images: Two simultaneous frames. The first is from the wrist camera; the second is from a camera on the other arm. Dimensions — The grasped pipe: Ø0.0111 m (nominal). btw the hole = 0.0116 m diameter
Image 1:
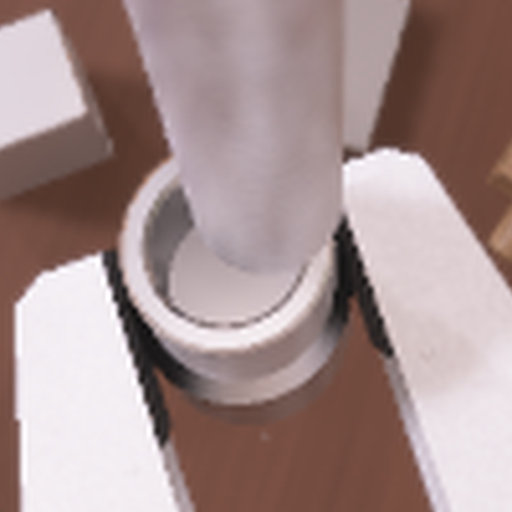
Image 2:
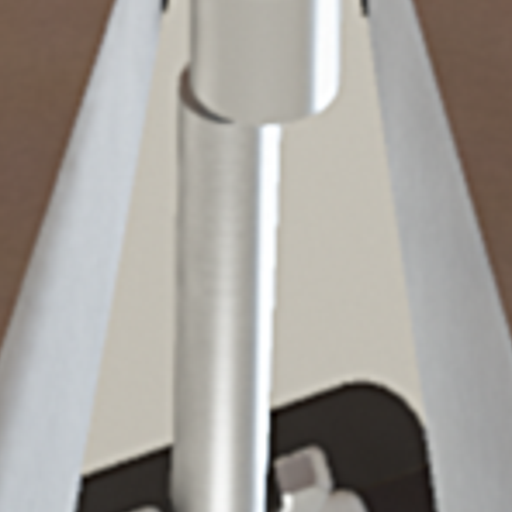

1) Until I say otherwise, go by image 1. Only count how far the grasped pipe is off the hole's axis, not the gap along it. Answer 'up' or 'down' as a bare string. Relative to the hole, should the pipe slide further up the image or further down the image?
down
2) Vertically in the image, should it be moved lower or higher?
Lower
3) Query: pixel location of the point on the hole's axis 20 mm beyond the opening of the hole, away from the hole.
[205, 174]
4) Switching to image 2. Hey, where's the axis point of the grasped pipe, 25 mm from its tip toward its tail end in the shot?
[223, 263]
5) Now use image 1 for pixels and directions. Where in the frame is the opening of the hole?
[226, 241]
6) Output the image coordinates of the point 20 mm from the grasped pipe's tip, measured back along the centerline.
[254, 105]
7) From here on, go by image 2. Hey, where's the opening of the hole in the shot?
[263, 74]
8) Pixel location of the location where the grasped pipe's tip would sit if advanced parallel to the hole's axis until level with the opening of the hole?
[228, 64]
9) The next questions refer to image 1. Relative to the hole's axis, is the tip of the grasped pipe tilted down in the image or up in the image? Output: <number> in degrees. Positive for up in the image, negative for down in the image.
-3
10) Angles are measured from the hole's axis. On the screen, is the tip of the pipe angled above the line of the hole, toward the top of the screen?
No
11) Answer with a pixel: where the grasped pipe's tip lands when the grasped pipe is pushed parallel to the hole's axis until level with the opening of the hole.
[268, 205]
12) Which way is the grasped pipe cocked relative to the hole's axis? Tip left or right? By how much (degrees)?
0°
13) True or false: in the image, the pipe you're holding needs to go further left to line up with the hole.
True
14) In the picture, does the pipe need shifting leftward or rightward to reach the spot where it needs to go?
It needs shifting leftward.
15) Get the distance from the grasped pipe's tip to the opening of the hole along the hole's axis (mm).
2.5
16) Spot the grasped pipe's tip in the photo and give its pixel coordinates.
[267, 197]
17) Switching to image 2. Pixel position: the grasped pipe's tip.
[228, 84]
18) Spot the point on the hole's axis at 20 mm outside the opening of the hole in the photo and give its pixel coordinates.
[261, 228]
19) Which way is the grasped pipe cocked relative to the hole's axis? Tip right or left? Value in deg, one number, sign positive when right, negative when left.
1
